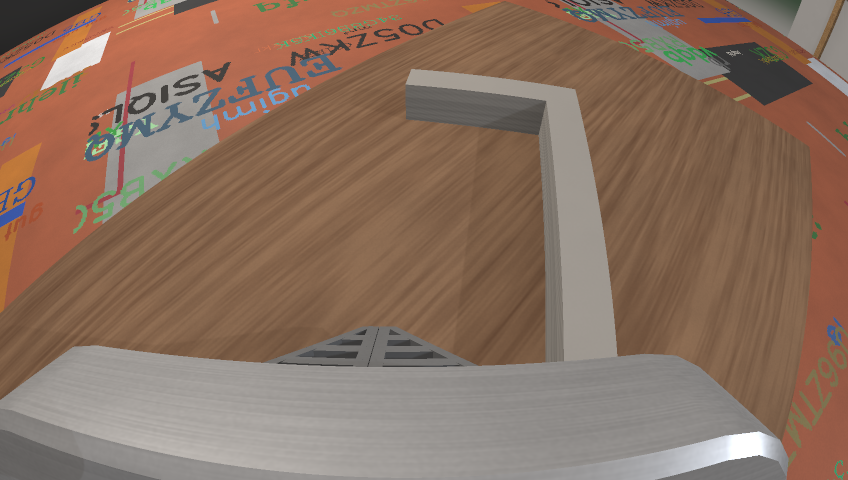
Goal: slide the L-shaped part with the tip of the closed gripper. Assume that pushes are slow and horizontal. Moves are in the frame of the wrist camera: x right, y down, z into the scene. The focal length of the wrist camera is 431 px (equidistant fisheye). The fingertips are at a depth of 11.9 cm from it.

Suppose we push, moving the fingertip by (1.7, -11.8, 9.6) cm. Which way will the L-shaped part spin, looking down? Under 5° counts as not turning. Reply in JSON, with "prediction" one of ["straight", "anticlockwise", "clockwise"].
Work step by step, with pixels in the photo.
The push goes from (380, 353) to (433, 76).
In the photo, it goes mostly up.
The center of mass is at (539, 181).
The push's line passes left of the center of mass.
Pushing up, left of the center of mass, turns it clockwise.
Answer: {"prediction": "clockwise"}

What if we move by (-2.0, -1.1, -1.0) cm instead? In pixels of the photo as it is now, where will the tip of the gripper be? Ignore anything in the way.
(299, 318)
